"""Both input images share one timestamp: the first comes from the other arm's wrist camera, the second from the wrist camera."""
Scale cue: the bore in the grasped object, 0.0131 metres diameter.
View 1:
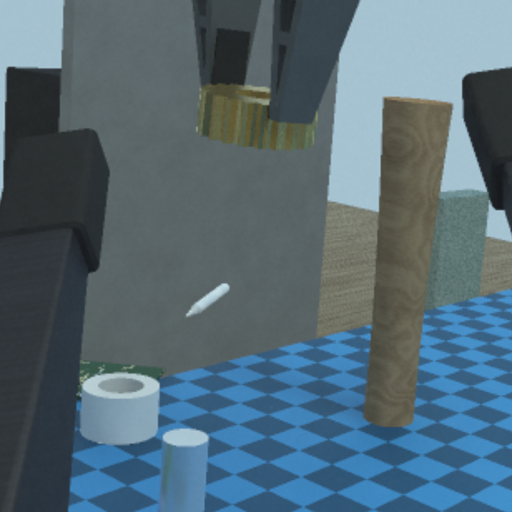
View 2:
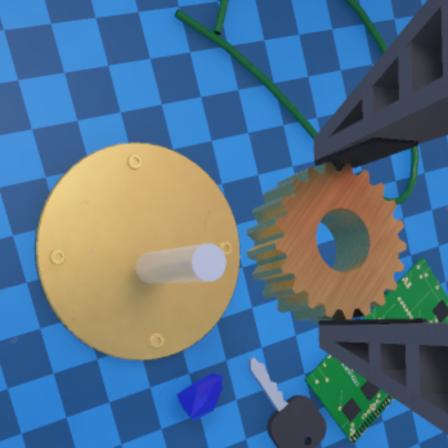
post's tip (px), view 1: (185, 437)
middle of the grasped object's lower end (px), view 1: (255, 137)
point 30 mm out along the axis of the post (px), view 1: (192, 332)
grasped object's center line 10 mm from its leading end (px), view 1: (259, 100)
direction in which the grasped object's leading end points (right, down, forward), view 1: [-0.15, 0.96, 0.24]
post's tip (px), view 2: (209, 262)
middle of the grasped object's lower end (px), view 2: (311, 249)
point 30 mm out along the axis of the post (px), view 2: (253, 258)
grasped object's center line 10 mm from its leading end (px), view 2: (339, 241)
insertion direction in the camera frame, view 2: [-0.41, -0.05, 0.91]
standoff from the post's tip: 83.0 mm
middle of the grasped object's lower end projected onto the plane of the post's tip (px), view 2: (165, 263)
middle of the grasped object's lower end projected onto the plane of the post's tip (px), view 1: (235, 428)
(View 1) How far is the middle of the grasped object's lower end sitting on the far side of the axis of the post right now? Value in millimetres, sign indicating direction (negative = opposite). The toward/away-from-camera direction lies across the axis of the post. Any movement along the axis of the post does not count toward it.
7.9
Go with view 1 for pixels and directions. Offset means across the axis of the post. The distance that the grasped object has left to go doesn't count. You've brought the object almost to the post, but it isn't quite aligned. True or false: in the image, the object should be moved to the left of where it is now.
True
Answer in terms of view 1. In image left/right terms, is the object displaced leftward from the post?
No
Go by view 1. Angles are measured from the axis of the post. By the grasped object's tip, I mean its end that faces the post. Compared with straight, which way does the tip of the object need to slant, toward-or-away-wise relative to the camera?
Toward the camera
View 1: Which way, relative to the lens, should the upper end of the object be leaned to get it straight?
Away from the lens
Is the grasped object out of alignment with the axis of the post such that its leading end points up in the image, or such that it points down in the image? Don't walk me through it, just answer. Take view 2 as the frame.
down
